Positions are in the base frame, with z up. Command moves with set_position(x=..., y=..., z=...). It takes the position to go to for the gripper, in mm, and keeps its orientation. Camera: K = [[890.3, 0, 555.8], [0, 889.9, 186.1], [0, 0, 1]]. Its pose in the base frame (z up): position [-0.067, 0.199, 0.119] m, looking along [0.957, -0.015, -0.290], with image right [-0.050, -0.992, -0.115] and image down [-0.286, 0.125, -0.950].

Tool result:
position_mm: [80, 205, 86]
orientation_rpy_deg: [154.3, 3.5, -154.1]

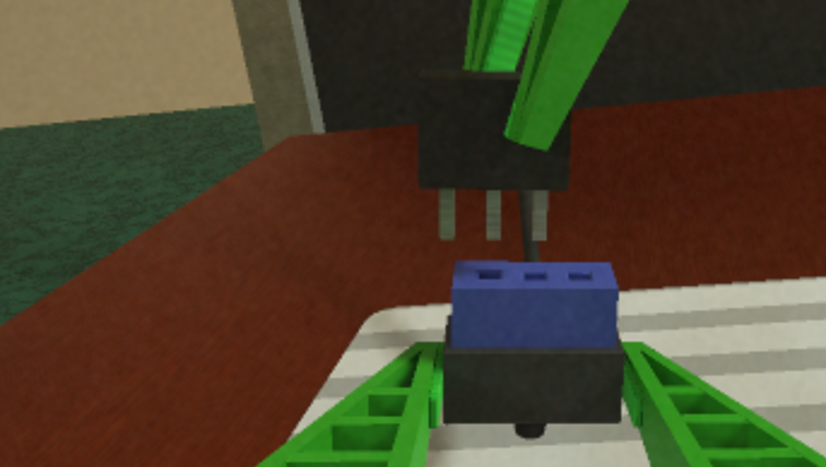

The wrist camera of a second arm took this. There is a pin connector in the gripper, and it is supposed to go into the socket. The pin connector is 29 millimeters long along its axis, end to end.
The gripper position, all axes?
[80, 205, 86]
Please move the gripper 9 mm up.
set_position(x=80, y=205, z=95)
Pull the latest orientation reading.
[154.3, 3.5, -154.1]
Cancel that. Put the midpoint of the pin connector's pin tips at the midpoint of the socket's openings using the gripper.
set_position(x=80, y=199, z=78)
